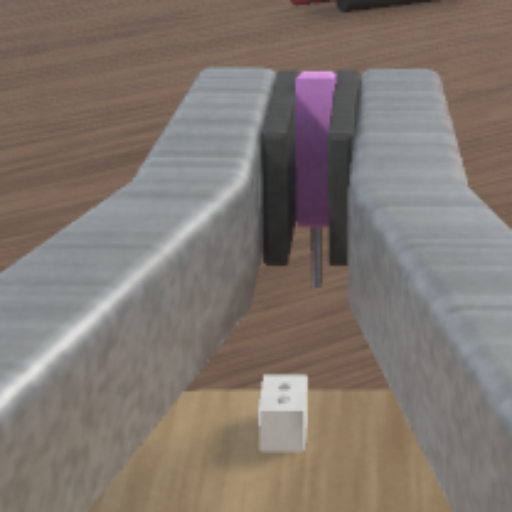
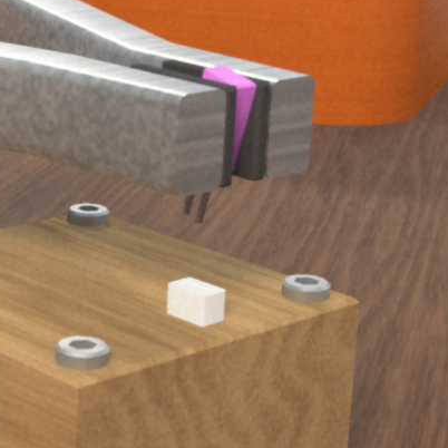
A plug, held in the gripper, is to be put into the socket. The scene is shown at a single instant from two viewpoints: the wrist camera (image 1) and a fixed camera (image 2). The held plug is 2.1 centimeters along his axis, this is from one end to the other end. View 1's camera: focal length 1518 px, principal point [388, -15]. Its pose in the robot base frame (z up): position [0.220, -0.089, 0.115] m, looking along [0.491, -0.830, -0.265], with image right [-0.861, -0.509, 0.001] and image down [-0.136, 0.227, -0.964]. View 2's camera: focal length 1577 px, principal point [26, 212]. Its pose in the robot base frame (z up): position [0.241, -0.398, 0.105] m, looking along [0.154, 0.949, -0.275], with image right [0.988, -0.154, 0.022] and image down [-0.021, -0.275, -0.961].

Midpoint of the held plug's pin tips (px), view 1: [316, 284]
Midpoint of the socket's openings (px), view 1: [283, 392]
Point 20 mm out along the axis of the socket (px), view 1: [279, 205]
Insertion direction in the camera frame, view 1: [0.00, 0.96, 0.26]
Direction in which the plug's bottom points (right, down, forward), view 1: [0.00, 1.00, 0.01]
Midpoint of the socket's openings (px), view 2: [196, 286]
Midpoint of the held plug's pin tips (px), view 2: [192, 217]
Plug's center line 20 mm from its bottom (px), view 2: [229, 80]
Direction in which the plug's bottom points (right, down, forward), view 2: [-0.19, 0.87, 0.45]
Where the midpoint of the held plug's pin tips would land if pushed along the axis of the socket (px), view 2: [188, 294]
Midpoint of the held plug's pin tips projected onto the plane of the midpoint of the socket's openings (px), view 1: [318, 383]
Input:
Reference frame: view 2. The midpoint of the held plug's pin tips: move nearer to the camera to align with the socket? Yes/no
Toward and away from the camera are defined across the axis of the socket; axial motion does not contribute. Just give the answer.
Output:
No
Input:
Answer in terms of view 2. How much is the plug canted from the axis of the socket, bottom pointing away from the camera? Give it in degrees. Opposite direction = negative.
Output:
10
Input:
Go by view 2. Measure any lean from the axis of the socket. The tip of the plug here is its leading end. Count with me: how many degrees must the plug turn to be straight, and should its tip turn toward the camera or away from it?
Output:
10 degrees, toward the camera.
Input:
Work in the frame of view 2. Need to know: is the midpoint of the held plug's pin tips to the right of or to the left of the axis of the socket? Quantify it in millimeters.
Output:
Left, 1 mm
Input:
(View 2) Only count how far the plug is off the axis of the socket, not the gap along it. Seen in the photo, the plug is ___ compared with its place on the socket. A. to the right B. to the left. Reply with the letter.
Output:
B
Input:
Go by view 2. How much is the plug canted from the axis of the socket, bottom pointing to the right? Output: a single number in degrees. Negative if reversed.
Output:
-11
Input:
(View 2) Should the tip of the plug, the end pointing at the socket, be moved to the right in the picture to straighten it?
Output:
Yes
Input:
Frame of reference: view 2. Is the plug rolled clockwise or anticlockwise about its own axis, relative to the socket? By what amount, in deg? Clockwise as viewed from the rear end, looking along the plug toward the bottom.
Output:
Clockwise, 1 degree
